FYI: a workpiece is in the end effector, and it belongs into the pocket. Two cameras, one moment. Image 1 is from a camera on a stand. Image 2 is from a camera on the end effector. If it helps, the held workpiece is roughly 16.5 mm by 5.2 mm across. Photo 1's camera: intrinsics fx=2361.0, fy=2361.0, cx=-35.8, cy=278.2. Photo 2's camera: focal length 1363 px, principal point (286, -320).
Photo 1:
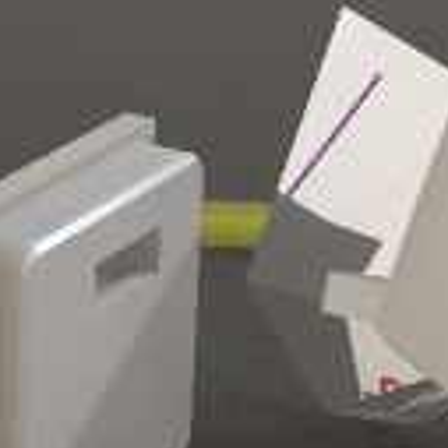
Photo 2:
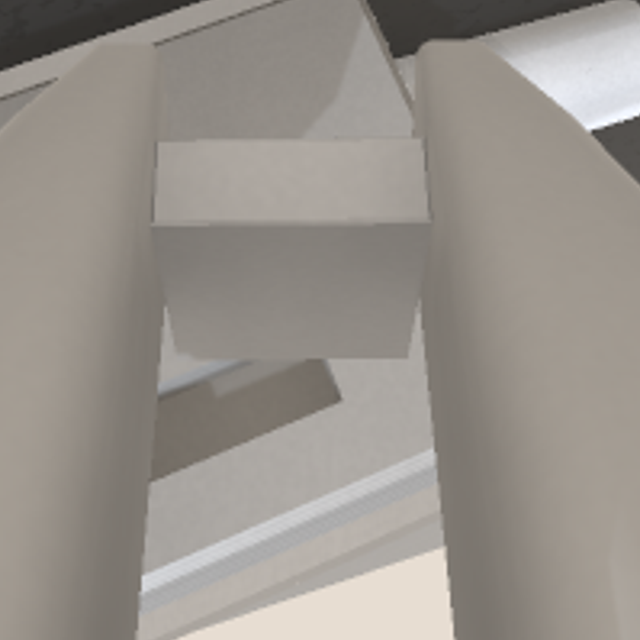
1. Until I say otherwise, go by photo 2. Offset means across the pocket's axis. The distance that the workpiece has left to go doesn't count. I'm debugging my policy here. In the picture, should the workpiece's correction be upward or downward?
Upward
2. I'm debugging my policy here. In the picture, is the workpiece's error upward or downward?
Downward
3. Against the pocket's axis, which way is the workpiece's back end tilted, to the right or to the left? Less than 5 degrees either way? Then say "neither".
neither
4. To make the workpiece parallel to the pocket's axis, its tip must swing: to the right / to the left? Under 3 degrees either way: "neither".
neither
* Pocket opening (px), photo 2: (234, 398)
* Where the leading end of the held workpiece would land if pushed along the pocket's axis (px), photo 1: (113, 238)
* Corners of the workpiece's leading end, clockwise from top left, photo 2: (181, 286), (402, 284), (407, 359), (177, 361)
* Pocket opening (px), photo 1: (128, 270)
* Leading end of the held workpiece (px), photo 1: (349, 292)
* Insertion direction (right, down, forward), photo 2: [0.03, 0.67, 0.74]
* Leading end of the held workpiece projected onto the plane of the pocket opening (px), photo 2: (302, 448)
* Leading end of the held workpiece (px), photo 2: (292, 322)
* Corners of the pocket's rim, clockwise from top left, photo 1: (95, 265), (161, 224), (158, 274), (93, 317)
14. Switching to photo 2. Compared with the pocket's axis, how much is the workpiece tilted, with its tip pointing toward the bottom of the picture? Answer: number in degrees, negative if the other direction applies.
0
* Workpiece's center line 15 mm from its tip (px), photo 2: (291, 244)
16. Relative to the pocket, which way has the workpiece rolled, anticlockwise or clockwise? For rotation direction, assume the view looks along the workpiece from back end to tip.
Clockwise
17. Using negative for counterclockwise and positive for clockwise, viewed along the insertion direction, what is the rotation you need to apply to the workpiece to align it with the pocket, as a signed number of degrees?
-20°
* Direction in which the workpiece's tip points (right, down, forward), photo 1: [-0.83, -0.22, 0.51]
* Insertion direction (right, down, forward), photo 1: [-0.84, -0.21, 0.50]
